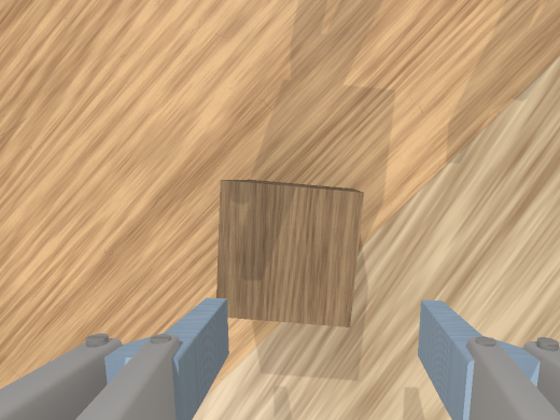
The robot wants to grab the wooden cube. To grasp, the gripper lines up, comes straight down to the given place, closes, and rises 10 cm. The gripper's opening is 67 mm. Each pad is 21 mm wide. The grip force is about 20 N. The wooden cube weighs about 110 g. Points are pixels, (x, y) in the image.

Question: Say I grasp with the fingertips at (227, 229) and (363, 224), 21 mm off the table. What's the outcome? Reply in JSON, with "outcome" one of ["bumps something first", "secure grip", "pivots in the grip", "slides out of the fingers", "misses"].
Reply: {"outcome": "secure grip"}
